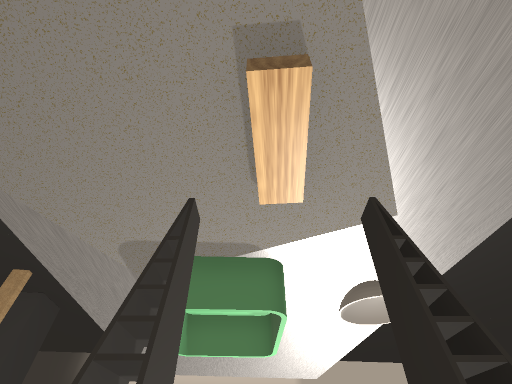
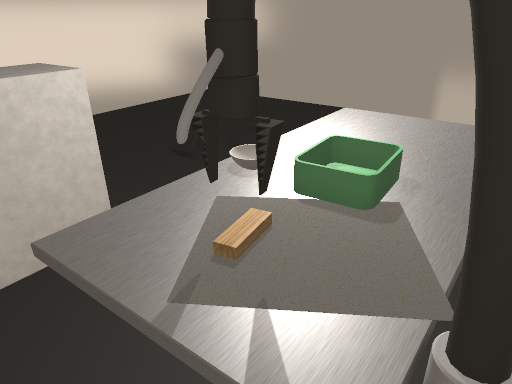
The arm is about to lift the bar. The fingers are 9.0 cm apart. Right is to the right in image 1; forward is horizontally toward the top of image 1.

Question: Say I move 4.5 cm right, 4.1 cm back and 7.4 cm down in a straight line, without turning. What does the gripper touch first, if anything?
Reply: Nothing
